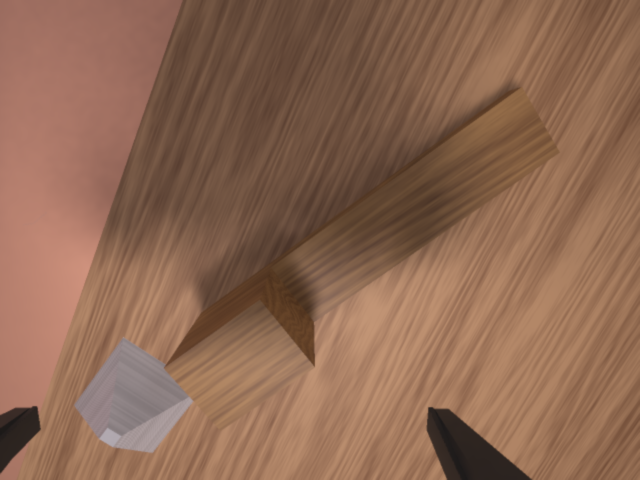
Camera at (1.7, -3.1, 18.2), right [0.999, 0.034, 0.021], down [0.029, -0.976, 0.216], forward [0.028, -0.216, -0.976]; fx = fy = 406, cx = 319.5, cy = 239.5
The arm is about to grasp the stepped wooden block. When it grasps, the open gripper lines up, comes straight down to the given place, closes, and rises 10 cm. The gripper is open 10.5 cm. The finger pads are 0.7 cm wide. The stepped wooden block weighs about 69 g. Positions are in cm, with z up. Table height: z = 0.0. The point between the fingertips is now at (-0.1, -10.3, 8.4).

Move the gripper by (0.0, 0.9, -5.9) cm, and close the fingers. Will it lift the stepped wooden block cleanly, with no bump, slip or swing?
No.

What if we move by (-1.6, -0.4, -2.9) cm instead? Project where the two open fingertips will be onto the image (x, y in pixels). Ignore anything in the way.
(47, 372) and (355, 373)

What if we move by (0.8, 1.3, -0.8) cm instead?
(81, 359) and (448, 361)

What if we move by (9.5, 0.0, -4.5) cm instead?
(366, 345) and (634, 347)

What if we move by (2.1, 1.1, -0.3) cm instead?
(119, 376) and (501, 378)

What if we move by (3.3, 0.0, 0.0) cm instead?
(163, 419) and (544, 420)
